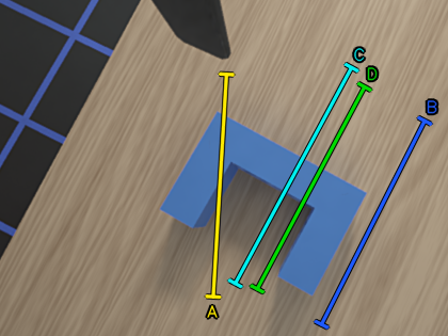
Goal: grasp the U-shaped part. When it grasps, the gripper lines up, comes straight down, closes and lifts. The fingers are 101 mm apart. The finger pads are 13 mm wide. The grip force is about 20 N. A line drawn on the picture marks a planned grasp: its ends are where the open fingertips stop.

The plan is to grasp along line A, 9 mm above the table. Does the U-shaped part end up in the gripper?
Yes.
